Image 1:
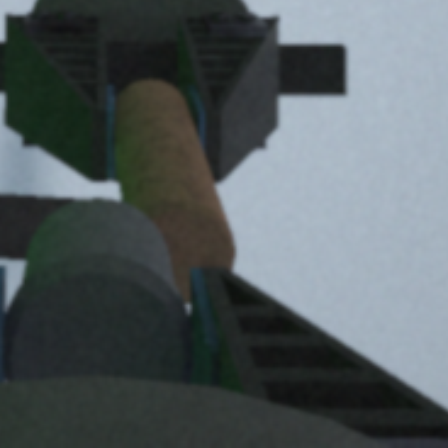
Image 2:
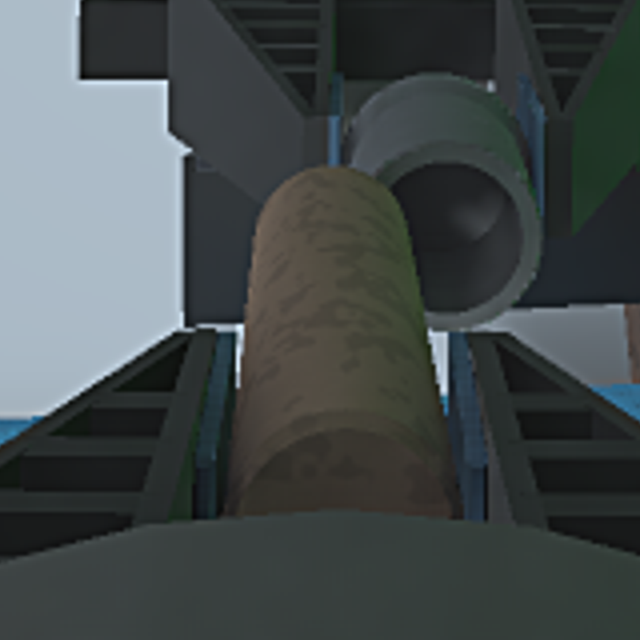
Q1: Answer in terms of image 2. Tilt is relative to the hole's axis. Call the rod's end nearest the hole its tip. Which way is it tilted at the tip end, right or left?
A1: left
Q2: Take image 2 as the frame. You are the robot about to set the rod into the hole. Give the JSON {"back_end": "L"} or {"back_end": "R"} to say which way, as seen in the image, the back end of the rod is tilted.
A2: {"back_end": "R"}
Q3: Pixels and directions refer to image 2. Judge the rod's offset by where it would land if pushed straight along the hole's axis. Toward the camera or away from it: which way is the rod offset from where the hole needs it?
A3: Toward
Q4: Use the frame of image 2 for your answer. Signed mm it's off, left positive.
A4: 14.4 mm
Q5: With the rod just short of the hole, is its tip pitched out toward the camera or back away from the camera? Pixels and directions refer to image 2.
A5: Back away from the camera
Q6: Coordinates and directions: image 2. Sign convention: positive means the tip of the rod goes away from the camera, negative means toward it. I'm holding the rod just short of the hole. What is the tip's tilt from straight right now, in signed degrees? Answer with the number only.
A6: 4
